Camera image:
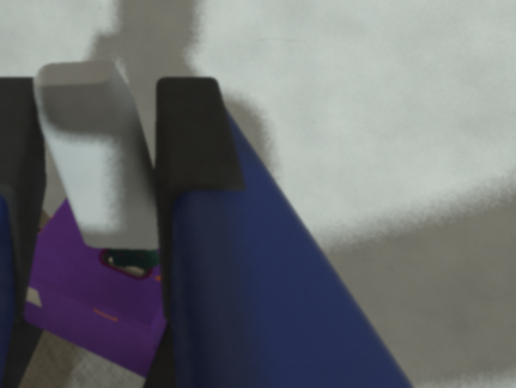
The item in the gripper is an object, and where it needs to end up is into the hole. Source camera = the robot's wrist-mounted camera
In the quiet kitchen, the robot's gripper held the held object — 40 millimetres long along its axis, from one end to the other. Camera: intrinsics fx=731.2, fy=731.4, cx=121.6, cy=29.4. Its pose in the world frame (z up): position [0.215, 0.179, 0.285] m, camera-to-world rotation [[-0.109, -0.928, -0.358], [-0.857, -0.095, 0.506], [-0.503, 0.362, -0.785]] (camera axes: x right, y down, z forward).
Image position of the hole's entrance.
[125, 262]

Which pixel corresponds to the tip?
[136, 262]

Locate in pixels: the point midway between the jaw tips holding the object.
[99, 134]

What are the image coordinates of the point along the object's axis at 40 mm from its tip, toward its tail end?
[74, 73]

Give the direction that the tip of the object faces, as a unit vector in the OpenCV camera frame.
[0.23, 0.82, 0.52]

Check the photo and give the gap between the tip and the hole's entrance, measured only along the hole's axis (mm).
3 mm

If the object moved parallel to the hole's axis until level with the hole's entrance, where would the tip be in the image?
[138, 274]

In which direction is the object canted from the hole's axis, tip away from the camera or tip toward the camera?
toward

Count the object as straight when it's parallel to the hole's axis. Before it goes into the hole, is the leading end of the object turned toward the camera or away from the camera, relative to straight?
toward

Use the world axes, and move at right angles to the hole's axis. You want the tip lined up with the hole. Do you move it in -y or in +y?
+y

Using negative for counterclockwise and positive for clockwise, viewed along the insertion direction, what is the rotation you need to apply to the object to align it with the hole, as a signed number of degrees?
+16°

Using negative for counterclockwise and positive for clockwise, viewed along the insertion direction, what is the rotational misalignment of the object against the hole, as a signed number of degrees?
-16°

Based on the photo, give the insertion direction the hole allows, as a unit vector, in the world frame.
[-0.97, 0.13, -0.21]

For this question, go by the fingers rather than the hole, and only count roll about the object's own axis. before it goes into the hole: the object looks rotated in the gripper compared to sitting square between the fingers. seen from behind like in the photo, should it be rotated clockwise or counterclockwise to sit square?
counterclockwise

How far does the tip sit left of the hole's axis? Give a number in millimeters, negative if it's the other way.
-2

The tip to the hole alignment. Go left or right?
left

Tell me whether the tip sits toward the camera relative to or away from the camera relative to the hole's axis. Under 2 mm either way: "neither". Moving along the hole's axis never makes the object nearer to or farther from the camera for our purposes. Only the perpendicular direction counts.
toward

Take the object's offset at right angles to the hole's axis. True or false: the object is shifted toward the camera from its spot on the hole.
True

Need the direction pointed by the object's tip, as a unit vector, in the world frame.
[-0.97, -0.01, -0.22]

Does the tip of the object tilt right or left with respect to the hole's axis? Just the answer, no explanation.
right
